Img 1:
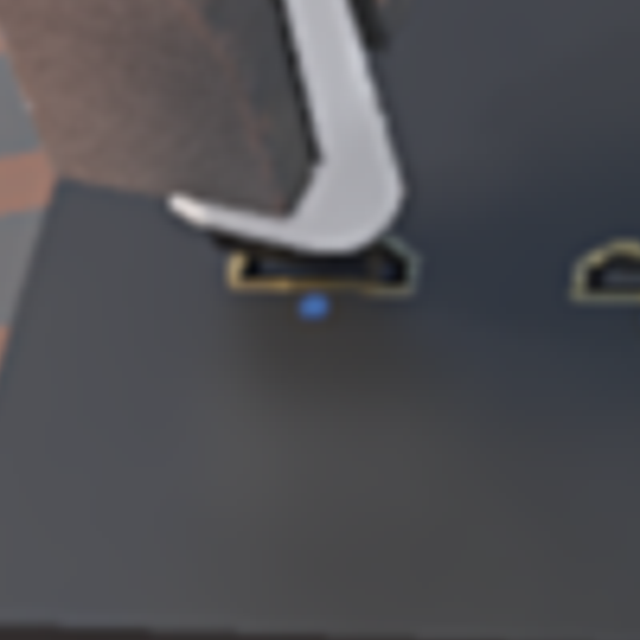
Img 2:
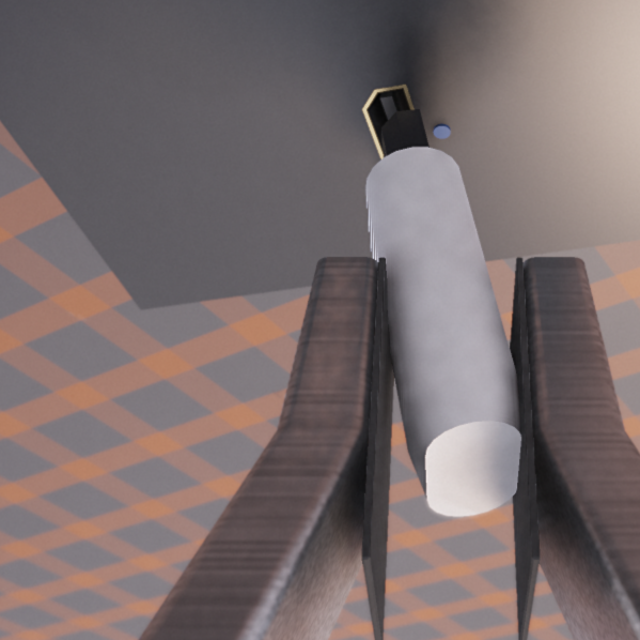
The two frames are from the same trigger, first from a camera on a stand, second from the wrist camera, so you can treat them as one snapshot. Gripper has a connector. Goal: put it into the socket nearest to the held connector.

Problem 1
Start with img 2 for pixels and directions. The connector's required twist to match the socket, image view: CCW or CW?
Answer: CCW
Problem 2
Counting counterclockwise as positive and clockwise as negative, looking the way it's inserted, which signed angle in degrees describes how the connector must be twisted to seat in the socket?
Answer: 12.4°
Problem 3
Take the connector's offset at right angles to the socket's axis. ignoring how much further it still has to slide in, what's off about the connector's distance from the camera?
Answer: it's too far
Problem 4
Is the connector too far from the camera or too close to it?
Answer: Too far from the camera, by 1.3 mm.
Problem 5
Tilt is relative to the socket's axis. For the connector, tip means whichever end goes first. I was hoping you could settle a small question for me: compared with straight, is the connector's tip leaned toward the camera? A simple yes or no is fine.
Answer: No
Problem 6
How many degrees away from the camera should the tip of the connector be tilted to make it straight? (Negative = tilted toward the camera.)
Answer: -3.6°
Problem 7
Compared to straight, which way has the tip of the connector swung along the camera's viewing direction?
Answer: Away from the camera
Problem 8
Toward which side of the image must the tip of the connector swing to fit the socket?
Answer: Right
